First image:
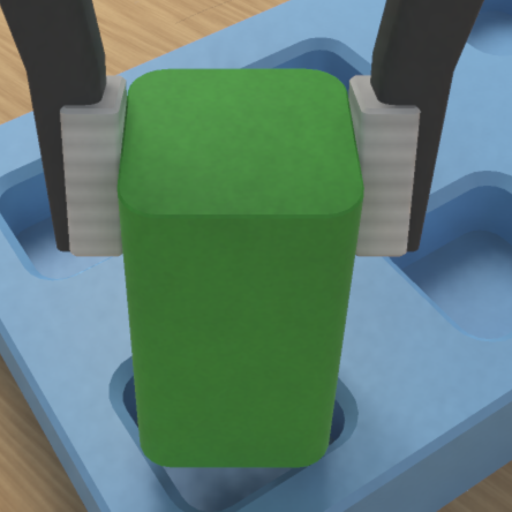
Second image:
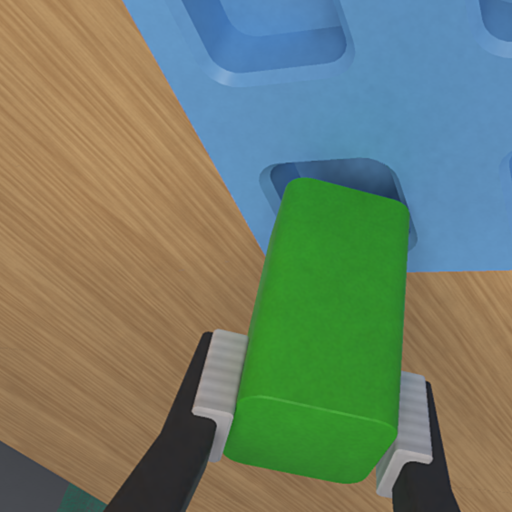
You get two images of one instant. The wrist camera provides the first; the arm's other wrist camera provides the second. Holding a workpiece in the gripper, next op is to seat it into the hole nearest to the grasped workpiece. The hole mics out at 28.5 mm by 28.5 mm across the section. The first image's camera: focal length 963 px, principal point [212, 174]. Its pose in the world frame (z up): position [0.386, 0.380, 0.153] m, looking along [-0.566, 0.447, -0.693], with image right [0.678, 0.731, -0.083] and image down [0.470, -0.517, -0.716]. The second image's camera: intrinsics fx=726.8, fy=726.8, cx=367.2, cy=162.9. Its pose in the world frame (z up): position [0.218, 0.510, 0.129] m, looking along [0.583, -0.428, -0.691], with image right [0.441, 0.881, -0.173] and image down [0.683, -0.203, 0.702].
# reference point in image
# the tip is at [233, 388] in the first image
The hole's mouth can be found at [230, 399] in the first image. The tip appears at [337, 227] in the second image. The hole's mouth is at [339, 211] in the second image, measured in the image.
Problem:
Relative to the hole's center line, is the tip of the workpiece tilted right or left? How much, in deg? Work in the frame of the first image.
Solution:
5 degrees left
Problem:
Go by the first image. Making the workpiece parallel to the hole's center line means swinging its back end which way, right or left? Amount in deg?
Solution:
5 degrees left
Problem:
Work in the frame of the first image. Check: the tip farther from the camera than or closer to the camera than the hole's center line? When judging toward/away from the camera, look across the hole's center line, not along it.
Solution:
Closer
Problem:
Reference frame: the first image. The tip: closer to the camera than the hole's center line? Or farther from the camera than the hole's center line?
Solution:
Closer
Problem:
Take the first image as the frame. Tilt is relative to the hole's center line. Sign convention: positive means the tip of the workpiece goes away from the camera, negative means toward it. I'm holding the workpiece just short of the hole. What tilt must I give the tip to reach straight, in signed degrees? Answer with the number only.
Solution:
2
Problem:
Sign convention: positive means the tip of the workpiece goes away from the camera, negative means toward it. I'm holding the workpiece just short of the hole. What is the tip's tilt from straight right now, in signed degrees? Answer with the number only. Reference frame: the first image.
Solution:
-2
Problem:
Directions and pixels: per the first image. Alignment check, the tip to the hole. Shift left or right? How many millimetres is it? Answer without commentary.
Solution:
1 mm left
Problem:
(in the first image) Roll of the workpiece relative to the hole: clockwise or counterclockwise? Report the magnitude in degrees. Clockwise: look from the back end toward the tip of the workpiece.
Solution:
31 degrees clockwise
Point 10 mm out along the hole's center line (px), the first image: [226, 362]
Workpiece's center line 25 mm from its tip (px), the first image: [235, 277]
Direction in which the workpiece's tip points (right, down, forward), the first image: [0.00, 0.75, 0.66]
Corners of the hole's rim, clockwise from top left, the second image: [260, 171], [384, 162], [413, 248], [301, 252]
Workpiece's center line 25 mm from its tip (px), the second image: [323, 322]
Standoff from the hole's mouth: 4 mm
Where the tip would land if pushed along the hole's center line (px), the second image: [341, 214]
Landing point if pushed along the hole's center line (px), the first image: [234, 403]
